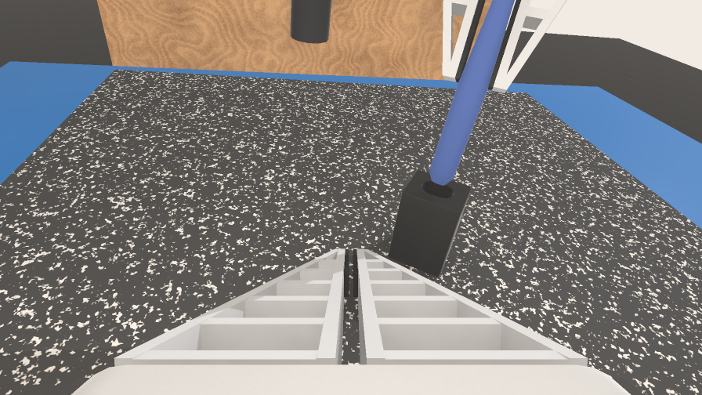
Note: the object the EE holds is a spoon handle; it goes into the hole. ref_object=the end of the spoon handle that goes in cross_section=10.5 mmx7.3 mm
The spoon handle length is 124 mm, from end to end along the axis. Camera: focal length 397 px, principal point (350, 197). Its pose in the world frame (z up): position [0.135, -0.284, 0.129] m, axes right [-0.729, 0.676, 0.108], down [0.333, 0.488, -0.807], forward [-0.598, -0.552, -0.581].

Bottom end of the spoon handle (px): (438, 181)
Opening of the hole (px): (437, 189)
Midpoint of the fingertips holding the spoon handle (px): (473, 84)
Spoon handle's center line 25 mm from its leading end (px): (457, 127)
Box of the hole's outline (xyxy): [421, 181, 454, 198]
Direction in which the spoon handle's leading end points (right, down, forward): [-0.16, 0.80, 0.58]
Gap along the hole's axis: 4.9 mm
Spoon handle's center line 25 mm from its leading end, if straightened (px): (454, 127)
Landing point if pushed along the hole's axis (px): (435, 191)

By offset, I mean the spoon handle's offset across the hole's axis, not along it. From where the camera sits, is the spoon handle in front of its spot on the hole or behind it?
in front

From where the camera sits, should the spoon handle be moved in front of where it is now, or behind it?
behind

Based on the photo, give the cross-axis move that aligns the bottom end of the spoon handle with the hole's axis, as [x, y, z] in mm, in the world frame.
[-1.8, -0.4, 0.0]

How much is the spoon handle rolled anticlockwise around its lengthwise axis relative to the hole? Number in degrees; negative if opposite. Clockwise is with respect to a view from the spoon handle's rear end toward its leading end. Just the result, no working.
1

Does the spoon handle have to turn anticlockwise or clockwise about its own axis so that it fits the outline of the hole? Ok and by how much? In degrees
Clockwise, 1°

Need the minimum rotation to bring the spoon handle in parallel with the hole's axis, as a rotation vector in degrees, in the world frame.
[3, 2, 0]

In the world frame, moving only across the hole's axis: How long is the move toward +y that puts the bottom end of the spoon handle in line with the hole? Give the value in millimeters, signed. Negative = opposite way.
-0.4

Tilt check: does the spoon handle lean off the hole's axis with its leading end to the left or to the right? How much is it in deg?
Left, 3°
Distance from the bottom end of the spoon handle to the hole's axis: 1.9 mm
